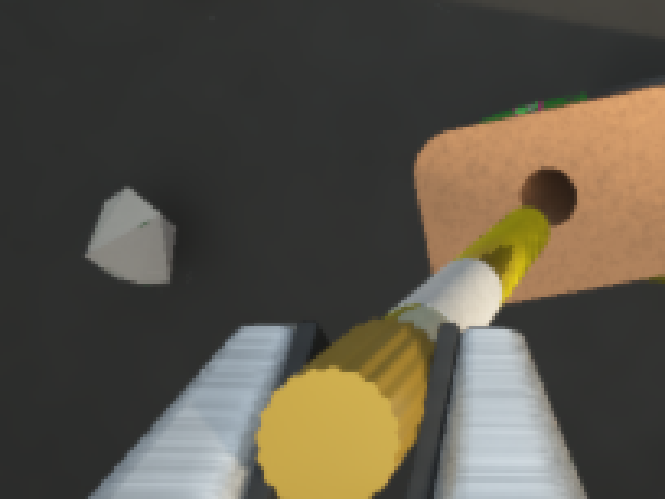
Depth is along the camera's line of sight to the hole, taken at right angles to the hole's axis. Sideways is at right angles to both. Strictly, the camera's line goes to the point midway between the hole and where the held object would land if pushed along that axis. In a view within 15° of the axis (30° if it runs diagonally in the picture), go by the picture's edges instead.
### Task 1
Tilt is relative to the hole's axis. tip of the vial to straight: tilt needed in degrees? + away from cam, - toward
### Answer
-8.5°

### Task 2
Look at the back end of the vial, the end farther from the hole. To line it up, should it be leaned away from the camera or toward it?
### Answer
Away

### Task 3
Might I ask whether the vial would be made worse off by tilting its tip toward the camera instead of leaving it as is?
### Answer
No

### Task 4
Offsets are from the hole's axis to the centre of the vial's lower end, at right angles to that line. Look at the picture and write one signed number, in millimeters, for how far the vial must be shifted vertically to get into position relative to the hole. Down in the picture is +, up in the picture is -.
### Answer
-3 mm
